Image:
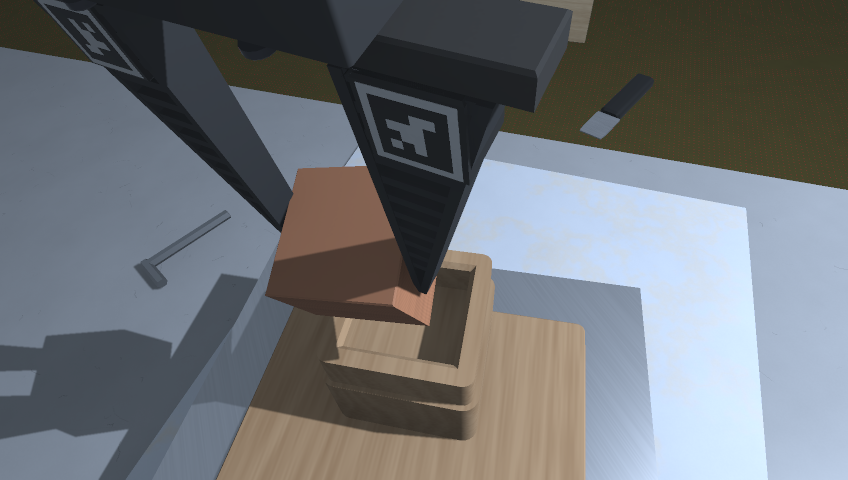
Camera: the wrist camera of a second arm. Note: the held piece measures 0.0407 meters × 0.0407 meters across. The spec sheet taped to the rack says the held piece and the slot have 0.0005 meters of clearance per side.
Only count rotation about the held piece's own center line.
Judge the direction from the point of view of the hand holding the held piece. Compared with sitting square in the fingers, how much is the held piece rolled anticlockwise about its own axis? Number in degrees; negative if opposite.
17

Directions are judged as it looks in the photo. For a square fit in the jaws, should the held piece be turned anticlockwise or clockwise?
Clockwise

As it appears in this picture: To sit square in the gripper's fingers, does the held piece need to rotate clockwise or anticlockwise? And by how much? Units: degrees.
Clockwise, 17 degrees
